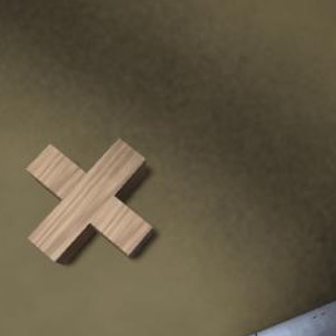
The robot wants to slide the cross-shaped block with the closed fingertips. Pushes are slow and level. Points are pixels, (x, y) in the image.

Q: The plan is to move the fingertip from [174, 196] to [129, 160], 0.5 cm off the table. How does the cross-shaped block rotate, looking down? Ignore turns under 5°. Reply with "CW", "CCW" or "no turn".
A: CCW
